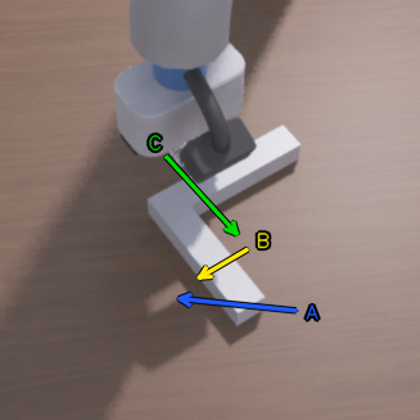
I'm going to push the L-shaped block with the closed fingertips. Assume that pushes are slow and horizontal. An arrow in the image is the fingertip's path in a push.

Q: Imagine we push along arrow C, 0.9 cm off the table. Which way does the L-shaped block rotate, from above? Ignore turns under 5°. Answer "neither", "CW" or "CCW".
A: neither
